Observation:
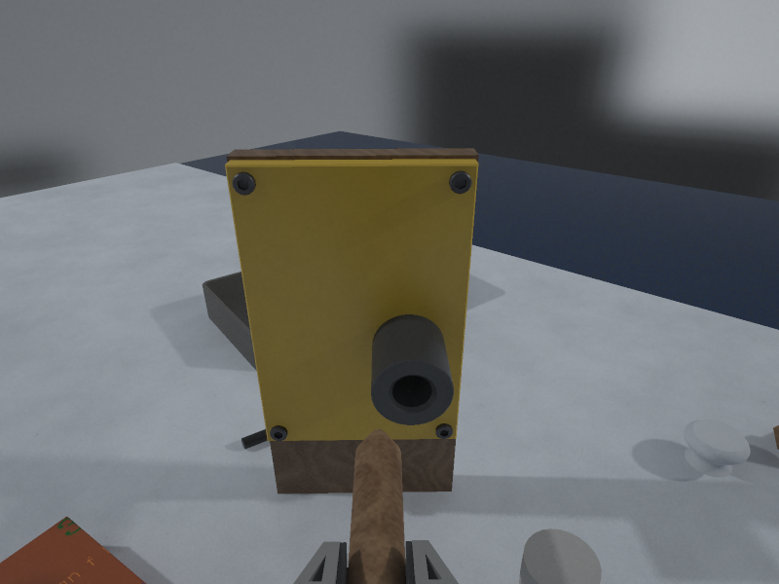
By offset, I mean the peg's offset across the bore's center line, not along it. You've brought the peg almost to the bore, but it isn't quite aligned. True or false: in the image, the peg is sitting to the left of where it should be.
True
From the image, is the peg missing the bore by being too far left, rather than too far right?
Yes
